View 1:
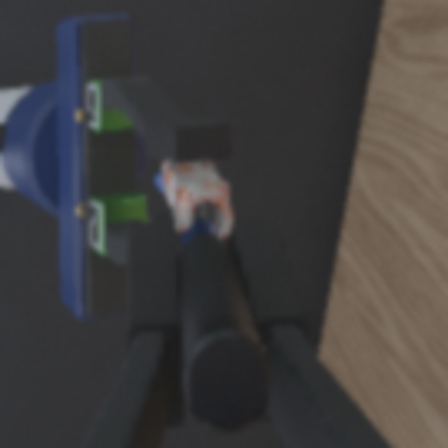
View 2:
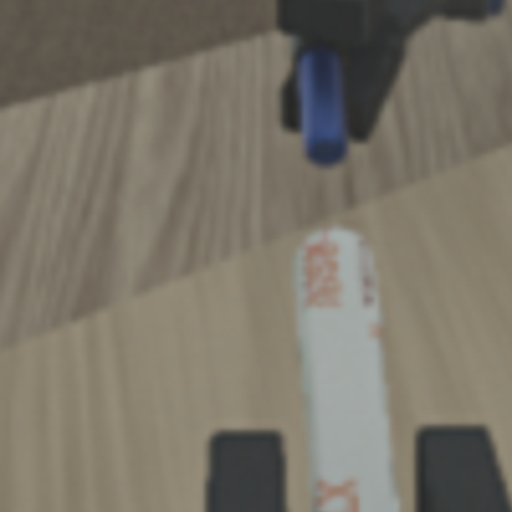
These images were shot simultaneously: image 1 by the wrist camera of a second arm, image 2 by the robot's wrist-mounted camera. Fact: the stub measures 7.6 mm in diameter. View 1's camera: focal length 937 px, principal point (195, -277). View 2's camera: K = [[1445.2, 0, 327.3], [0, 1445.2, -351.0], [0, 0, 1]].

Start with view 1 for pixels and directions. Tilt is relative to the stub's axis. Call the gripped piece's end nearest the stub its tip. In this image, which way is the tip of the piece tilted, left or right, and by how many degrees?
Right, 2 degrees
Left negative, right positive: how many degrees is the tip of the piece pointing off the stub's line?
2°
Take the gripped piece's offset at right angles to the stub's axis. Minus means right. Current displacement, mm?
-2 mm
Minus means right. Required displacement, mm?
2 mm
